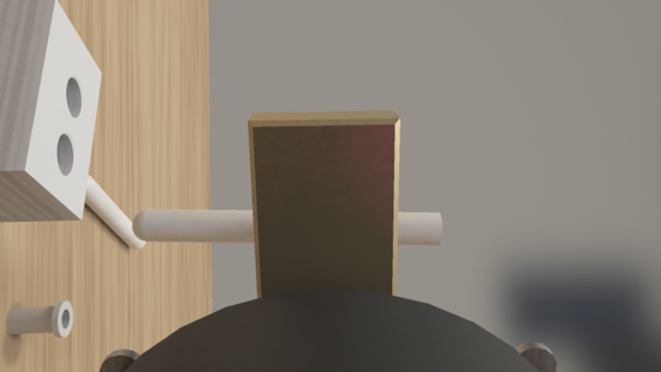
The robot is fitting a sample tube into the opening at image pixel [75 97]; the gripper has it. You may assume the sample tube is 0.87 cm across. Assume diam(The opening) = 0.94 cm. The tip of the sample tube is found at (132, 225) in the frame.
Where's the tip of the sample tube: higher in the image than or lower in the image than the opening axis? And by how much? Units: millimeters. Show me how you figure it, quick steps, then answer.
Tip at (132, 225), opening at (75, 97)
Gap along the axis ≈ 6.4 mm
Pushed straight in, it lands at (108, 225)
Its miss has a component of 128.1 px down in the image
Scale that way ≈ 4.01 px/mm
Offset = 128.1 / 4.01 = 31.9 mm
Answer: Lower, 31.9 mm
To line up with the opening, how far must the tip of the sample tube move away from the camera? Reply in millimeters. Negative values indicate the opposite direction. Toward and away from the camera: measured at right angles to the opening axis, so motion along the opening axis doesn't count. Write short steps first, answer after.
Tip at (132, 225), opening at (75, 97)
Gap along the axis ≈ 6.4 mm
Pushed straight in, it lands at (108, 225)
Its miss has a component of 28.0 px away from the camera
Scale that way ≈ 1.5 px/mm
Offset = 28.0 / 1.5 = 18.7 mm
Answer: -18.7
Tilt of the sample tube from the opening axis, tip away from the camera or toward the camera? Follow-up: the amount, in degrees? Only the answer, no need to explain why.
Away, 2°
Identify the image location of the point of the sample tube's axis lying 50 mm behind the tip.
(319, 227)
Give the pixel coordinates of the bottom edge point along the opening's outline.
(76, 118)
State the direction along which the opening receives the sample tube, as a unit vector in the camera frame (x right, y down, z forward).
[-1.00, 0.02, -0.02]
